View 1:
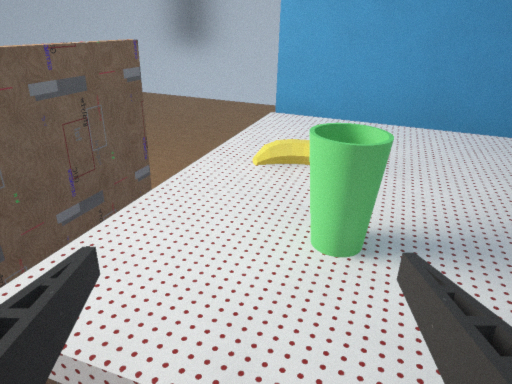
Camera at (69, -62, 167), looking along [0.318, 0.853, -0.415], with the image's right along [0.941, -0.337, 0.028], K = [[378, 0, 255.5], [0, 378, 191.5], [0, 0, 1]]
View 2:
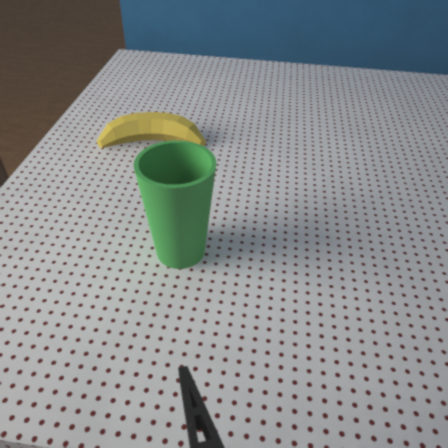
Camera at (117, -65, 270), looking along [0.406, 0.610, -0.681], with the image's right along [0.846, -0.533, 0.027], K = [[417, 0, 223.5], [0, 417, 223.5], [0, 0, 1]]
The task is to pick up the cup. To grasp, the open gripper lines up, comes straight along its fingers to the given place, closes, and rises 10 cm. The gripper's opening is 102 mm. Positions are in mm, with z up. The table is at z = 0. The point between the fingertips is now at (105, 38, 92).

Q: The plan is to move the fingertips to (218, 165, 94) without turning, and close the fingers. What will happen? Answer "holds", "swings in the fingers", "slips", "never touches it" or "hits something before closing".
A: holds

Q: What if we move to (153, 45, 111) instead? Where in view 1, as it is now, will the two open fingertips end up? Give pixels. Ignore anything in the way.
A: (229, 185) and (500, 191)

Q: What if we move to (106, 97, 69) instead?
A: (110, 233) and (315, 237)

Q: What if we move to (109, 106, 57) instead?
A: (119, 243) and (310, 247)
